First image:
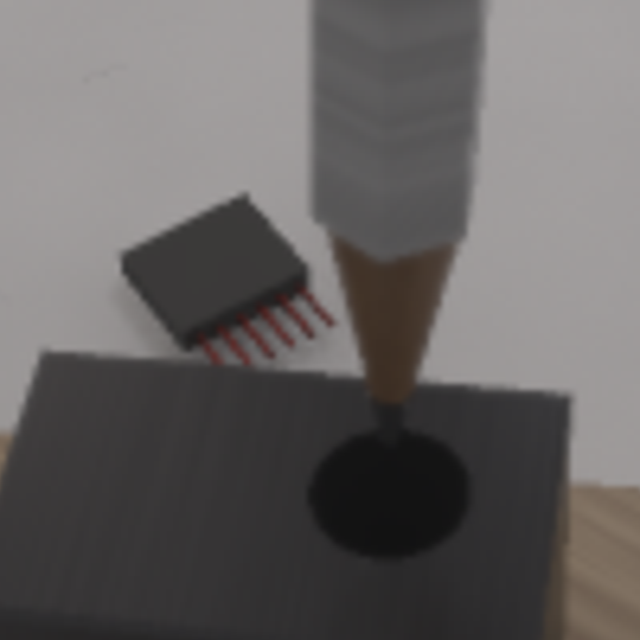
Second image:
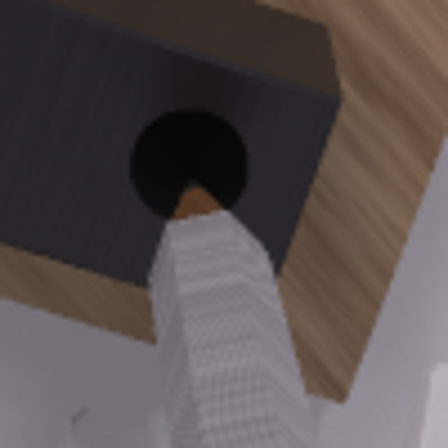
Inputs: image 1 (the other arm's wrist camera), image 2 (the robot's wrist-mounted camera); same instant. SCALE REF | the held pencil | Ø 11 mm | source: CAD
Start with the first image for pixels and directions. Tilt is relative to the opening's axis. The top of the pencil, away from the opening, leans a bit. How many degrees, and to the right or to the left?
4° to the right
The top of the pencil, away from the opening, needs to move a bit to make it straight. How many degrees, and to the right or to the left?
4° to the left
